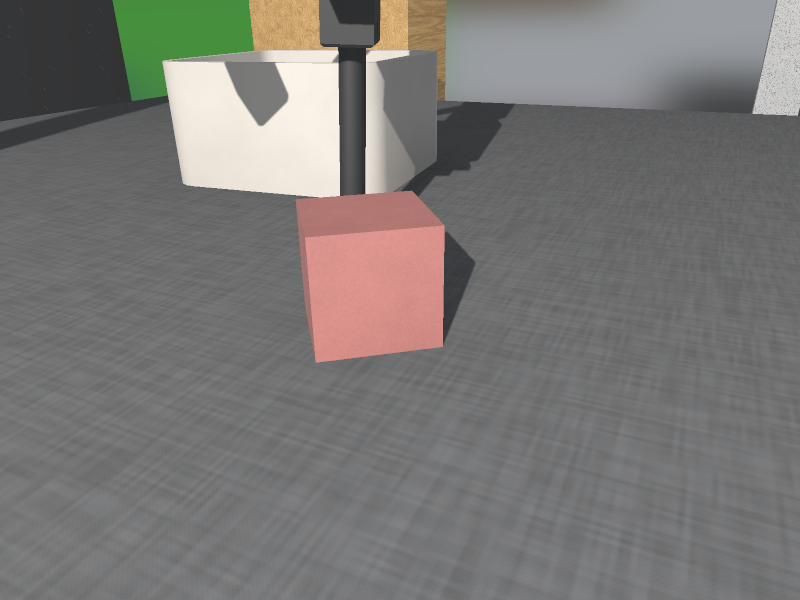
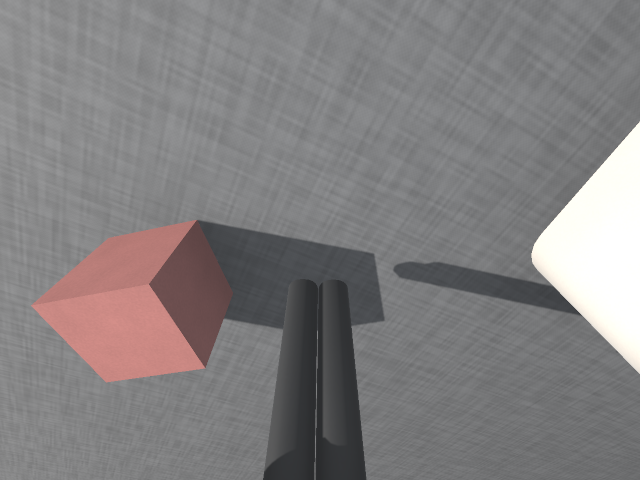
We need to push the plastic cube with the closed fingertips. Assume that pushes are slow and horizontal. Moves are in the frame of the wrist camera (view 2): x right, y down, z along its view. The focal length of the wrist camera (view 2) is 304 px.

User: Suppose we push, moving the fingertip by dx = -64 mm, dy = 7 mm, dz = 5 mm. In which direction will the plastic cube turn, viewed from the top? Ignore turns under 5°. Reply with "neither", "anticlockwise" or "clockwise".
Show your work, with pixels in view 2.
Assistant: The push goes from [318, 285] to [149, 302].
In view 2, it goes mostly left.
The center of mass is at [153, 298]. Projected to the push's height, it's at [149, 303].
The push's line passes through the center of mass.
Pushing left, through the center of mass, slides it with almost no turn.
Answer: neither

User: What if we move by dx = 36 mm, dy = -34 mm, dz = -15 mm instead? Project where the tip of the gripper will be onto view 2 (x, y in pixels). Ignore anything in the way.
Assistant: [433, 183]

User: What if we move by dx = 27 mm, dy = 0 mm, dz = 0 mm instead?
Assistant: [392, 285]
